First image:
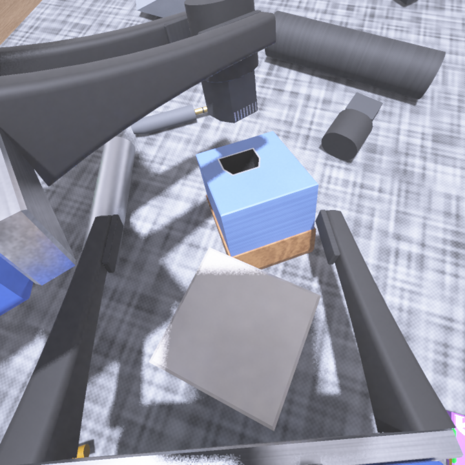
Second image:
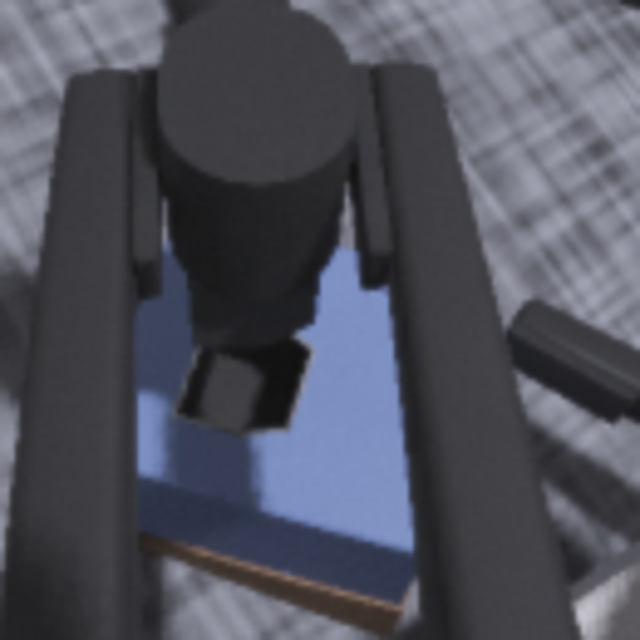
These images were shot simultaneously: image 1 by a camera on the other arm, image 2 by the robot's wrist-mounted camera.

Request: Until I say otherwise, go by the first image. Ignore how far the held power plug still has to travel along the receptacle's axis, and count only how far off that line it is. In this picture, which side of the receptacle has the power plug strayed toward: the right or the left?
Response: It has strayed toward the right.

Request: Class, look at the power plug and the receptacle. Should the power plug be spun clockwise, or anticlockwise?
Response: clockwise

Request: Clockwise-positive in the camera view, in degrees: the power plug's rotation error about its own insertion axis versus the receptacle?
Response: -20.0°

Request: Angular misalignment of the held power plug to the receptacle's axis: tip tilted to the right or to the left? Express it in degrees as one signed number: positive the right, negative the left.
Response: 0.0
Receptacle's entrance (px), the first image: [240, 162]
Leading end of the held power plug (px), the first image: [235, 111]
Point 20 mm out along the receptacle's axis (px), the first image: [234, 121]
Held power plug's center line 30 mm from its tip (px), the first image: [222, 20]
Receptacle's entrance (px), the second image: [247, 373]
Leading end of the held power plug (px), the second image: [251, 283]
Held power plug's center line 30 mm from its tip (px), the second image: [254, 129]
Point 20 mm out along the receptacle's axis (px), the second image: [248, 303]
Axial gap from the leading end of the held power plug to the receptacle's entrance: 23.7 mm
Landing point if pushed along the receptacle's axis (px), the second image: [249, 368]
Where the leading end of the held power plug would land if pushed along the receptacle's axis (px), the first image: [242, 161]

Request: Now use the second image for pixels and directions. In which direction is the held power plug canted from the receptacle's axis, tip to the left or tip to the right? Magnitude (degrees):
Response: 0.0°
